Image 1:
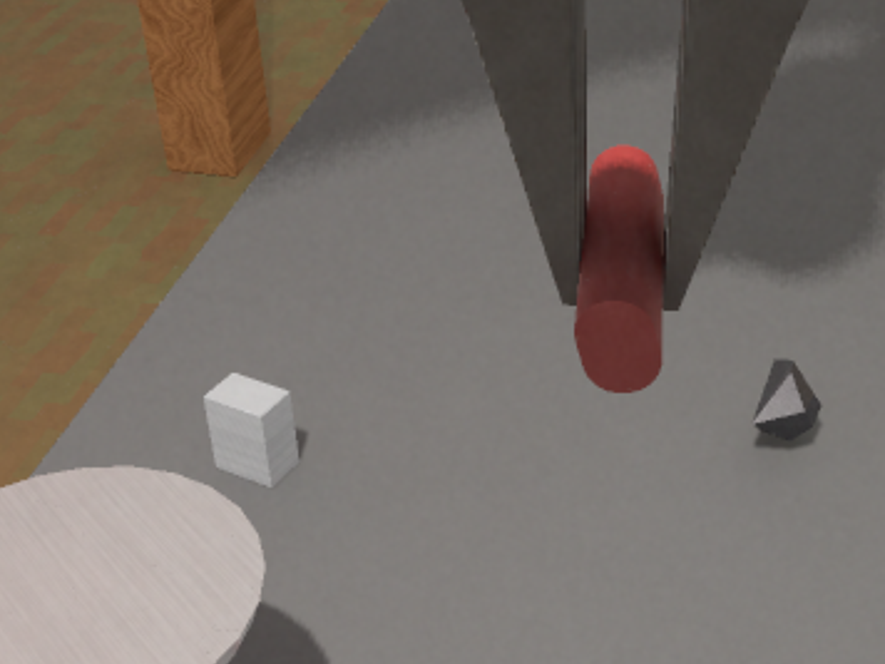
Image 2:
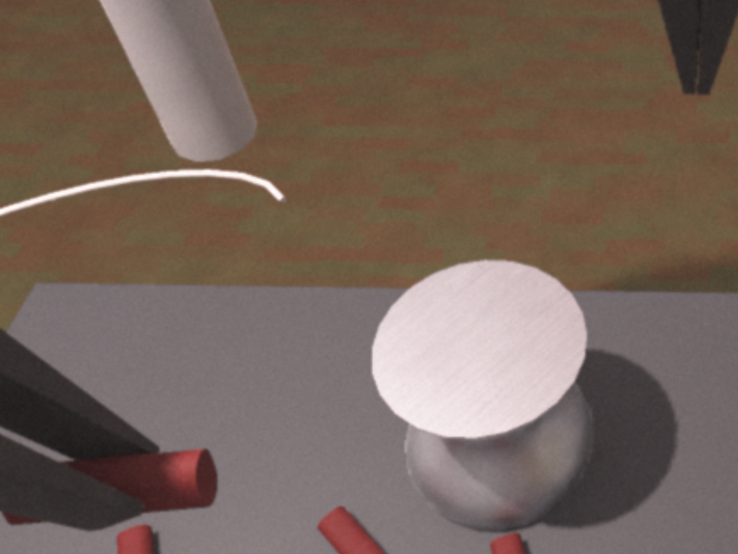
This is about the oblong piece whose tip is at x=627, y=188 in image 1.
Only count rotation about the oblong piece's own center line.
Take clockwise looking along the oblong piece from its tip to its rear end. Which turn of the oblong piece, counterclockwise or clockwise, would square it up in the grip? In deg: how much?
15 degrees counterclockwise
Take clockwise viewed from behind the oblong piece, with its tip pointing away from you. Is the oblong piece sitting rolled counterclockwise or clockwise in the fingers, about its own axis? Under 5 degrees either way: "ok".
Counterclockwise
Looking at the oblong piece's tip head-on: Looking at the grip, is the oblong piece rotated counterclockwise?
No
